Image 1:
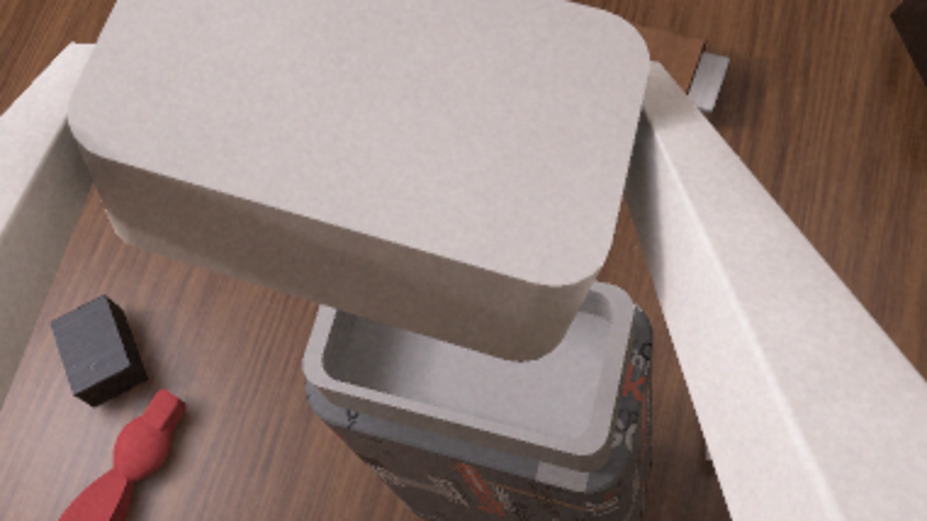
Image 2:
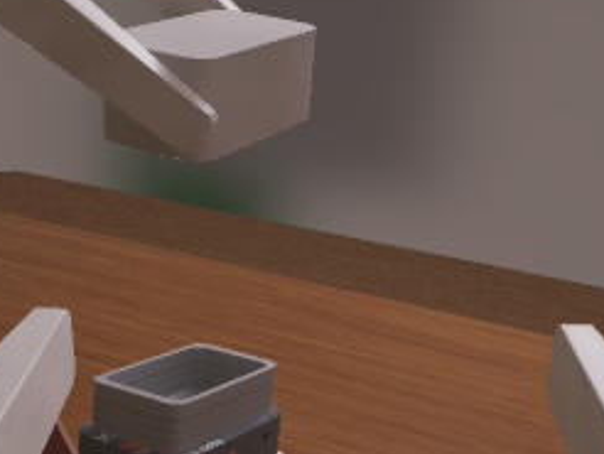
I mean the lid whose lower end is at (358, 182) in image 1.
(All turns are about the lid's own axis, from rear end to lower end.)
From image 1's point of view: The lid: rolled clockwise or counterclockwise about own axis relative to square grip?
Clockwise
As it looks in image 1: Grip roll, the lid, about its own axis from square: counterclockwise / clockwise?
Clockwise
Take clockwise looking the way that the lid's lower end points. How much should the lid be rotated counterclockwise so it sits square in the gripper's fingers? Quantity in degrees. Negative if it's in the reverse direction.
+15.4
